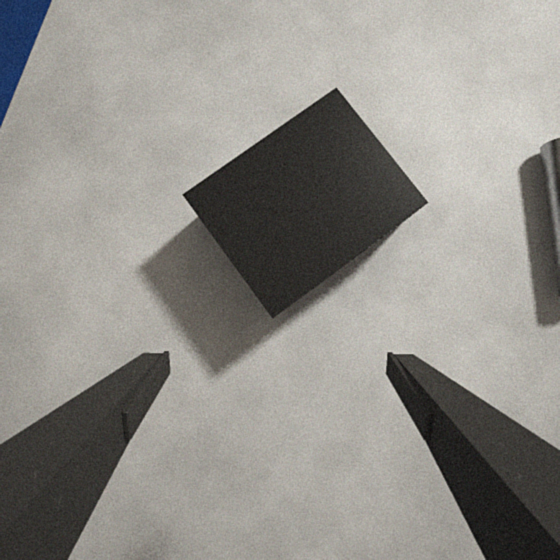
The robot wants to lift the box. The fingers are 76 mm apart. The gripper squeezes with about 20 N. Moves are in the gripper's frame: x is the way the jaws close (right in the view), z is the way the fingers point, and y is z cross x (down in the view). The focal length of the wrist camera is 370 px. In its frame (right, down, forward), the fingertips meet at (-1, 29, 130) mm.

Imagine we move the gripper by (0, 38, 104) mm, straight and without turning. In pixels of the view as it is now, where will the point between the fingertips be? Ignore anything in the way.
(278, 342)

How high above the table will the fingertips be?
27 mm

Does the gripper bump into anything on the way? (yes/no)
no
